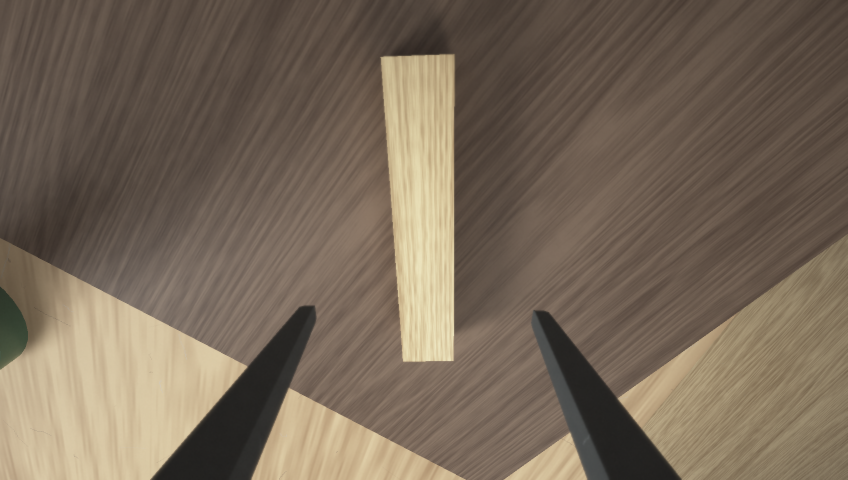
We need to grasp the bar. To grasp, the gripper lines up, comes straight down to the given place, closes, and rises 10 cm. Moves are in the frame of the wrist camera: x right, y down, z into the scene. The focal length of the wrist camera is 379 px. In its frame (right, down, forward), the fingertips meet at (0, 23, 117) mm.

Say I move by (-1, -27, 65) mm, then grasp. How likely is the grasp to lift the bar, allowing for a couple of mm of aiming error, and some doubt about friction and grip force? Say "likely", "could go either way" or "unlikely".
could go either way

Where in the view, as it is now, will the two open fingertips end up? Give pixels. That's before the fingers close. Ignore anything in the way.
(352, 229) and (492, 232)

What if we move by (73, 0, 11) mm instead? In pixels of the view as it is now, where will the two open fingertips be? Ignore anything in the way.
(539, 305) and (737, 309)

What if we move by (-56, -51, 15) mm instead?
(168, 157) and (360, 161)

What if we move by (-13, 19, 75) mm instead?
(333, 321) and (465, 324)

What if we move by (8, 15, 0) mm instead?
(341, 359) and (557, 364)
